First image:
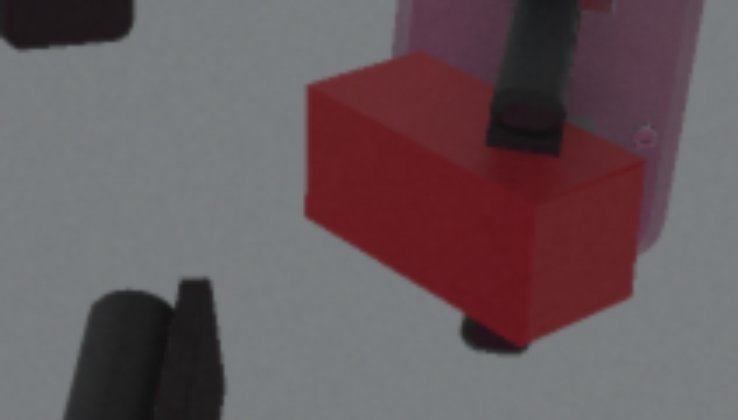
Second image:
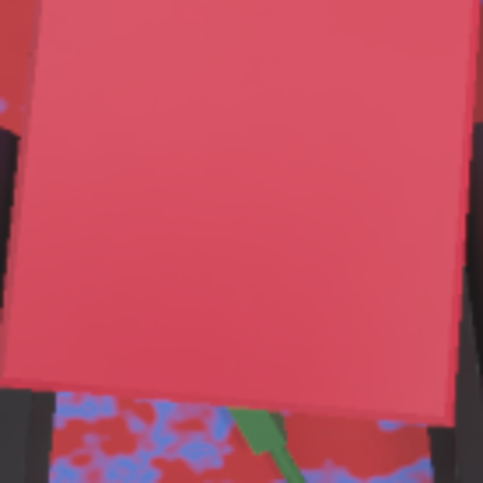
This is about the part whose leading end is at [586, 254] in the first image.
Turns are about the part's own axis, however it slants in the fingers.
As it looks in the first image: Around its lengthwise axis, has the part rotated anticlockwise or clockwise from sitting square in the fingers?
anticlockwise

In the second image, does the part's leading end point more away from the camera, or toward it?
away
